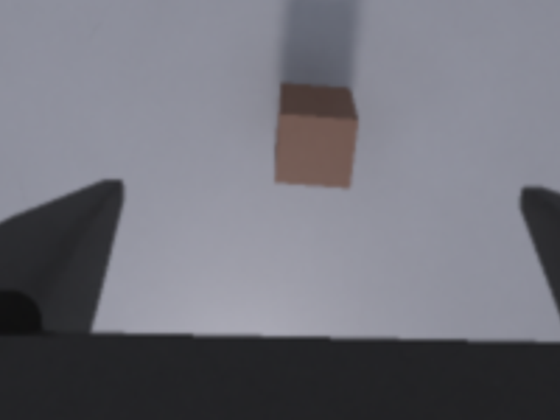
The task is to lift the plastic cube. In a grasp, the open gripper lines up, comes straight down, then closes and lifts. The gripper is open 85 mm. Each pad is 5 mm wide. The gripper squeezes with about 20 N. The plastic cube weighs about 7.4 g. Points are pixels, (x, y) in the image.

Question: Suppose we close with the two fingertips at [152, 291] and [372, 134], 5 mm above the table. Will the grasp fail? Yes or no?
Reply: Yes
